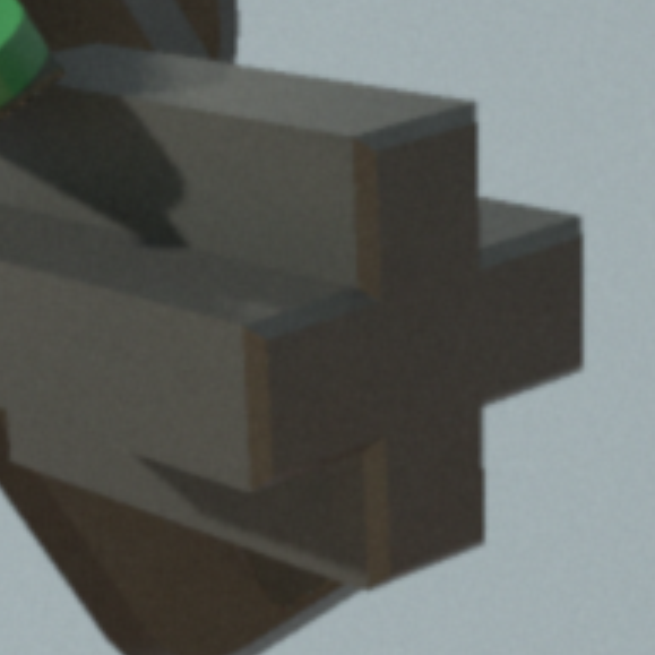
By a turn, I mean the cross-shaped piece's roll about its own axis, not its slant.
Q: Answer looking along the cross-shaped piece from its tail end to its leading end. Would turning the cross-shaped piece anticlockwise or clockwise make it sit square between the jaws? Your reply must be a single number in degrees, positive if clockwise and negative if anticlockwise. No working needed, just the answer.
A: 27
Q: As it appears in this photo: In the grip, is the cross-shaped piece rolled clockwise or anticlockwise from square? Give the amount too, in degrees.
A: 27° clockwise
